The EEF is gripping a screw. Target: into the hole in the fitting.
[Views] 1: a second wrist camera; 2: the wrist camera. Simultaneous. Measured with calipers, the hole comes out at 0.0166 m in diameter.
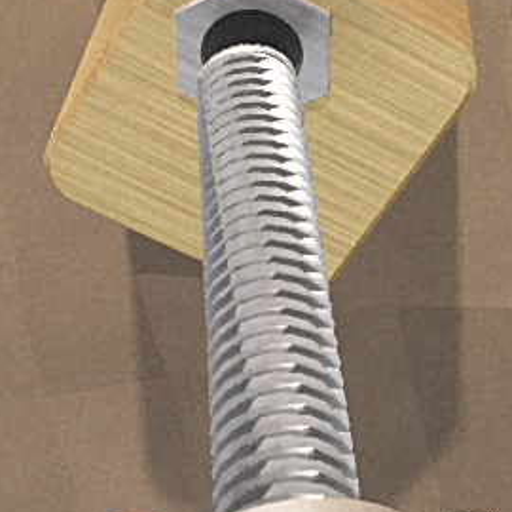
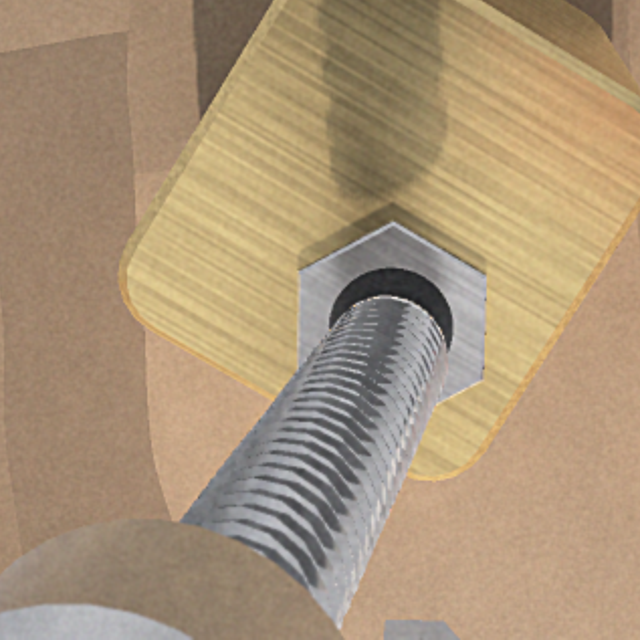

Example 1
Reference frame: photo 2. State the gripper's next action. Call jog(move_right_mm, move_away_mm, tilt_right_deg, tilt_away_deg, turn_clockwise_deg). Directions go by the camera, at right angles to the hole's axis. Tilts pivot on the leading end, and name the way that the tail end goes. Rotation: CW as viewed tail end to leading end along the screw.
jog(0.0, 0.0, 9, 6, 0)
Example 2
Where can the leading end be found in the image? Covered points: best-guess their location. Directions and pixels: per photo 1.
(247, 82)
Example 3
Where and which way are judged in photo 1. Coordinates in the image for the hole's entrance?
(251, 54)
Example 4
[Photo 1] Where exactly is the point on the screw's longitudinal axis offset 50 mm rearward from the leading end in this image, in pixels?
(271, 337)
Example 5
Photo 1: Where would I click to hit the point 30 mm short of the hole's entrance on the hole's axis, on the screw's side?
(233, 163)
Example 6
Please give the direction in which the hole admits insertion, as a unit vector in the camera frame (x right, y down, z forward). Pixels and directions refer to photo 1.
[-0.01, -0.43, 0.90]
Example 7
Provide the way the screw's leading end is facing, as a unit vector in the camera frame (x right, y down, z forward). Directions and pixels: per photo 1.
[-0.15, -0.53, 0.84]
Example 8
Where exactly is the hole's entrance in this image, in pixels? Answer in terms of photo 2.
(391, 328)
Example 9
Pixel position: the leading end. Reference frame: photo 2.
(388, 355)
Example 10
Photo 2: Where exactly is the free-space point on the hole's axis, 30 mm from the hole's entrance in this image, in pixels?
(379, 439)
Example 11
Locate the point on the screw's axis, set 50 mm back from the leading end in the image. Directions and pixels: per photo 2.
(284, 531)
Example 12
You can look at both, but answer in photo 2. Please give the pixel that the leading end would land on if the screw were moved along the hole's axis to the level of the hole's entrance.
(391, 328)
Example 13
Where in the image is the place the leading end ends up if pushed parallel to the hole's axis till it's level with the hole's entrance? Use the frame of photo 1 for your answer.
(251, 54)
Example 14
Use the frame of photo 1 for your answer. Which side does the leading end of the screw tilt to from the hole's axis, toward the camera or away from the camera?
Toward
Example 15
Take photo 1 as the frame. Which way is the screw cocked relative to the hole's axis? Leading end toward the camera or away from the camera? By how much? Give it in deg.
Toward, 5 degrees
